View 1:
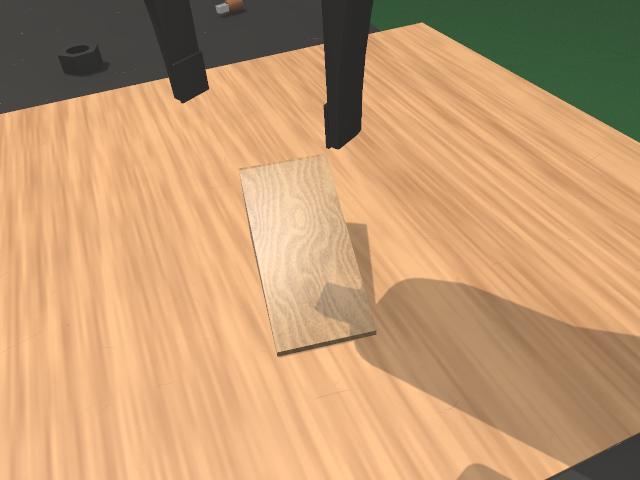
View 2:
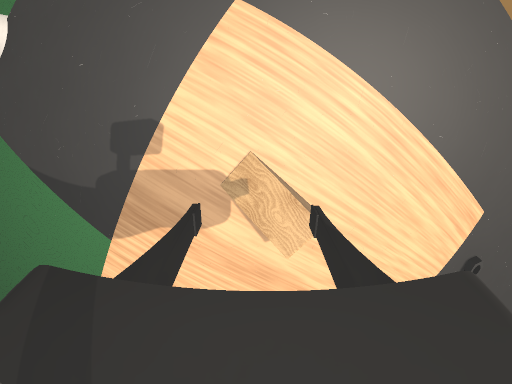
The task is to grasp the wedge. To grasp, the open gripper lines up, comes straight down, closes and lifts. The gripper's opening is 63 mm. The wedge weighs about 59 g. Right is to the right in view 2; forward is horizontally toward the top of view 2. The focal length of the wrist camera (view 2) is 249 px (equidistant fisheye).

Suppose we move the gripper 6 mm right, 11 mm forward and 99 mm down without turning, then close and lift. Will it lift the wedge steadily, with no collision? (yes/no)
no

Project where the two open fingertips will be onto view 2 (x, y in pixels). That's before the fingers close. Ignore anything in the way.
[228, 158] and [295, 160]

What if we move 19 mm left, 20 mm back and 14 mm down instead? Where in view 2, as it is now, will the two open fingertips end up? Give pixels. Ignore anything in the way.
[181, 231] and [275, 234]

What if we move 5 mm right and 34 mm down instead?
[217, 193] and [307, 195]
